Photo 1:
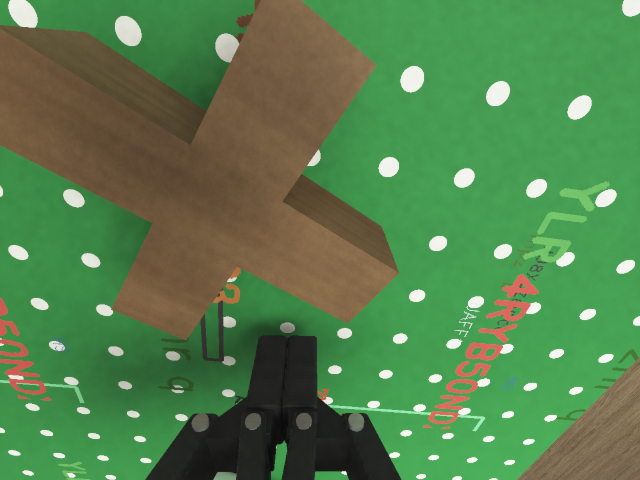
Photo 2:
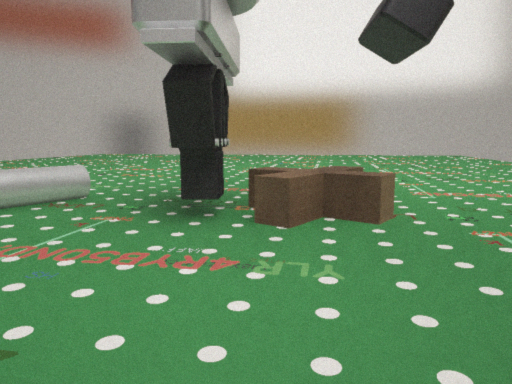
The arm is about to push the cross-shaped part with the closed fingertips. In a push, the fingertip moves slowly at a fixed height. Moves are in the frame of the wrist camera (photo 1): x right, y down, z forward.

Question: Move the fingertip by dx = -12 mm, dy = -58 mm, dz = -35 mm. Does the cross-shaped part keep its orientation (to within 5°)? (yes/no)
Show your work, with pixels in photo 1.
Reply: The push goes from (288, 354) to (234, 199).
In photo 1, it goes mostly up.
The center of mass is at (229, 191).
The push's line passes through the center of mass.
Pushing up, through the center of mass, slides it with almost no turn.
Answer: yes
